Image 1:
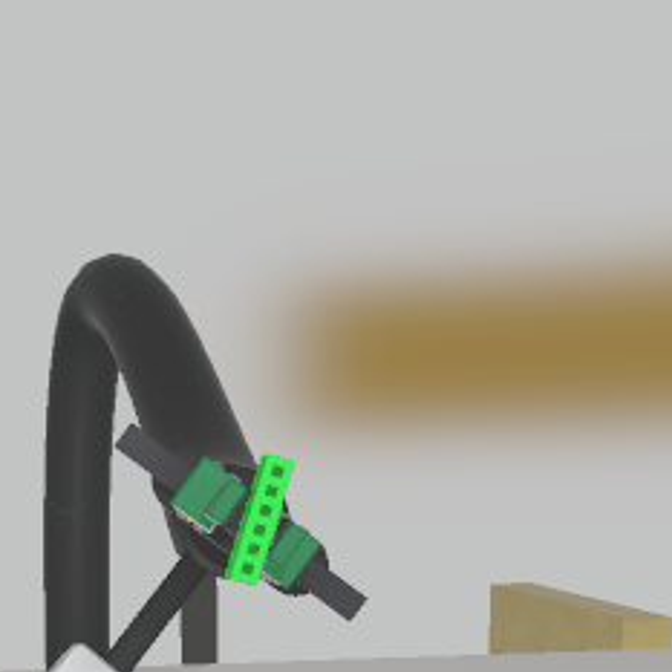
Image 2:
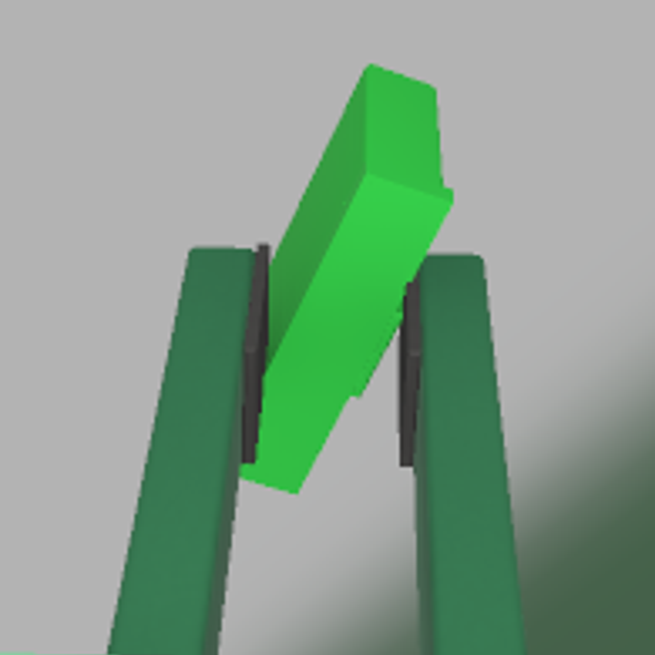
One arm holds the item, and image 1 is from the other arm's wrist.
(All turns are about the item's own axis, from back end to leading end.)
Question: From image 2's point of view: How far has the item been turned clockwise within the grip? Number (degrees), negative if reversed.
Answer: 20

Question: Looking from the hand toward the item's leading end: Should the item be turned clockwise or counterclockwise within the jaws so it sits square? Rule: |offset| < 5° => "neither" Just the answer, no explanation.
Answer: counterclockwise

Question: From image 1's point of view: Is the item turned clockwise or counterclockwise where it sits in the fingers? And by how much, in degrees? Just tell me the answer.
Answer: 20° counterclockwise

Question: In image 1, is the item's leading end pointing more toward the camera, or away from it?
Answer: toward

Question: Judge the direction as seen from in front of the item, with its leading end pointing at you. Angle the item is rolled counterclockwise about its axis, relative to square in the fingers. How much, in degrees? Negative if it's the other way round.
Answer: 20
